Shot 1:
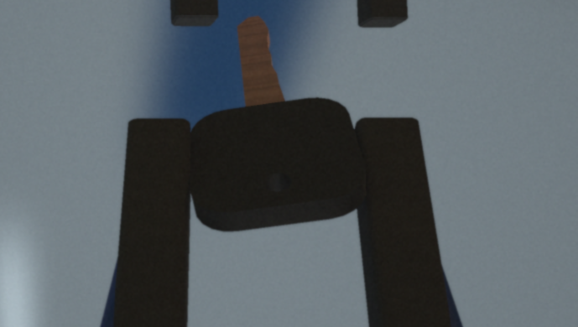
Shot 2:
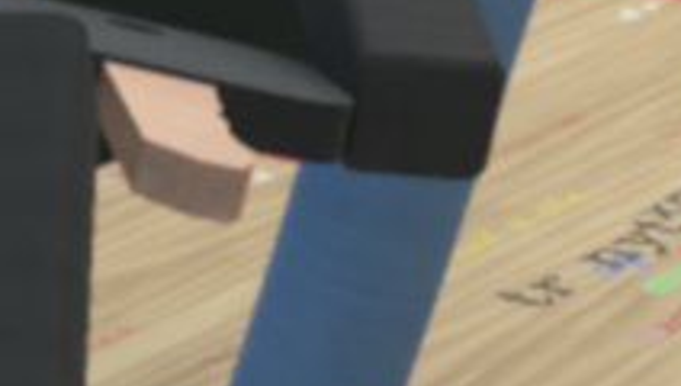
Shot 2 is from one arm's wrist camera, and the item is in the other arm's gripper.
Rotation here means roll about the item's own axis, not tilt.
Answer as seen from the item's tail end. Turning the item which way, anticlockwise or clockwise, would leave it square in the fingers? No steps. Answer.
Clockwise
